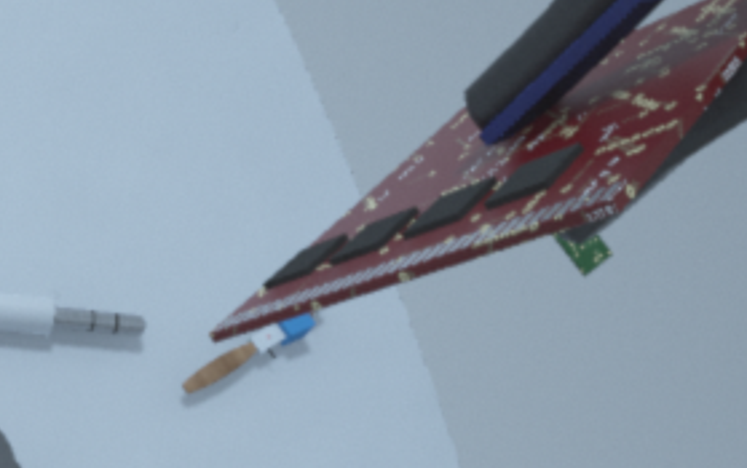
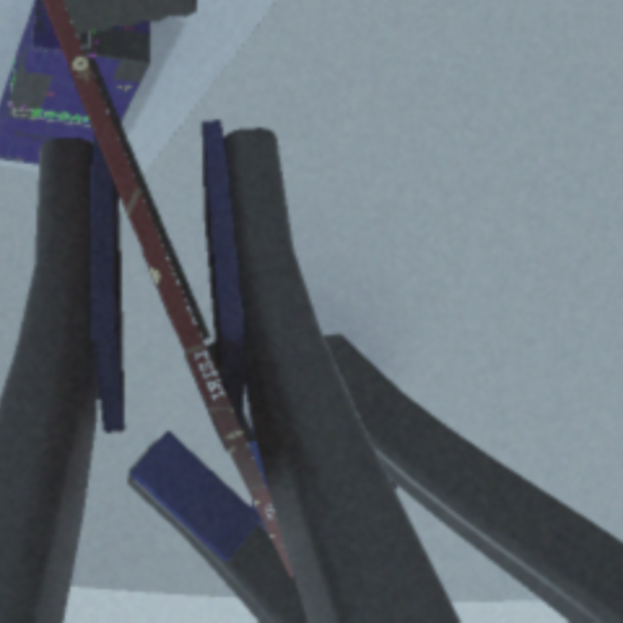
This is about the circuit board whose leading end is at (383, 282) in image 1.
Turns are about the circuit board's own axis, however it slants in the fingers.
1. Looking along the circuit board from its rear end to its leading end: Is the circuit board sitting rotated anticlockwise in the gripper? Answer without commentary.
yes
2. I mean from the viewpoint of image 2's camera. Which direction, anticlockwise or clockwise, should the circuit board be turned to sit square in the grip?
clockwise
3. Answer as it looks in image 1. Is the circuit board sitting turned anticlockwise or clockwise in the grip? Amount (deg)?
17.5 degrees clockwise
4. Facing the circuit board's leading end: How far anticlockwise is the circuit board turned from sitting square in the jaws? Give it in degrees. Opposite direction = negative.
-17.5
